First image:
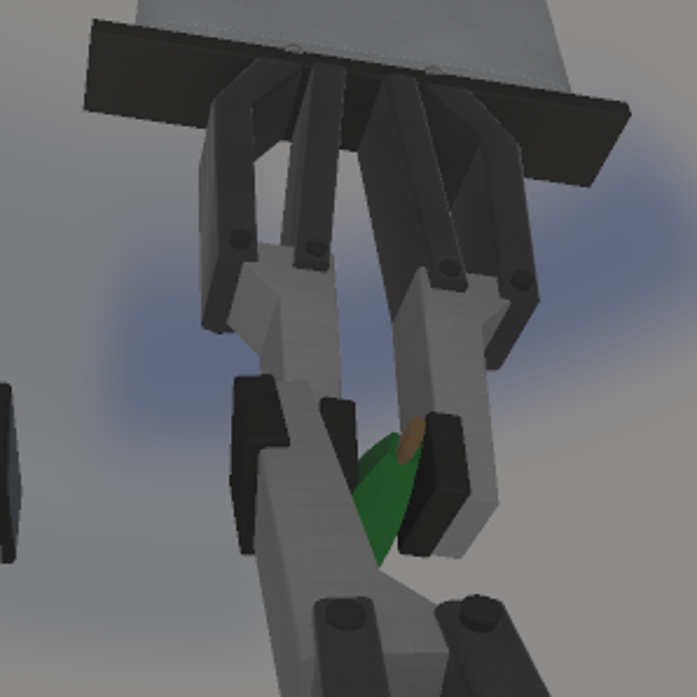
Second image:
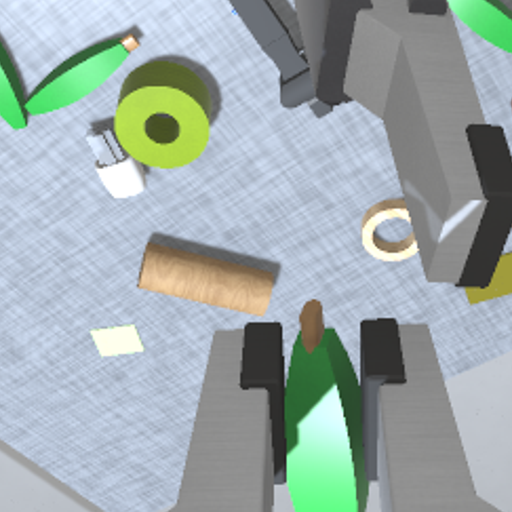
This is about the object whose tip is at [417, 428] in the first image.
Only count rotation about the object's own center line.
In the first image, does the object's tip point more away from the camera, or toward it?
toward

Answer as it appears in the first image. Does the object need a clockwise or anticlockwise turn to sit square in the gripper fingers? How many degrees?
15° anticlockwise

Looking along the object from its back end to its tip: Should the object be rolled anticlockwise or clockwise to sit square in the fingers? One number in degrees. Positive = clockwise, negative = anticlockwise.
15
